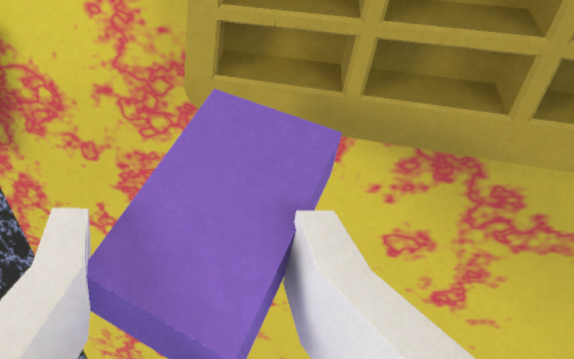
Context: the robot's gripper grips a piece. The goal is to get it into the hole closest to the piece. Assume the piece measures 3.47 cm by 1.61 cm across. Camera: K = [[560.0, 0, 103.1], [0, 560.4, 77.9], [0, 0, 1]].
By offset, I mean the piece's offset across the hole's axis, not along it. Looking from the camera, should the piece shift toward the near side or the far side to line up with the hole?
Near side
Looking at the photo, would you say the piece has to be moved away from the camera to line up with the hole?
No
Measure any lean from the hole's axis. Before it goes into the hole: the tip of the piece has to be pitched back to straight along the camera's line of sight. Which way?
Away from the lens
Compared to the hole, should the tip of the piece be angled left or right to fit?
Left.
